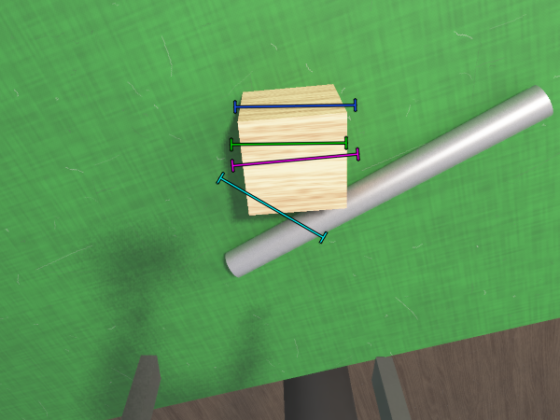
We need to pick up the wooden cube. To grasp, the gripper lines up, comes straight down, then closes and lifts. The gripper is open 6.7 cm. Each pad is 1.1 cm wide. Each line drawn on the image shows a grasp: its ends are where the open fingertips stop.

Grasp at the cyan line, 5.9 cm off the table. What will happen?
The fingers miss it, and close on air.
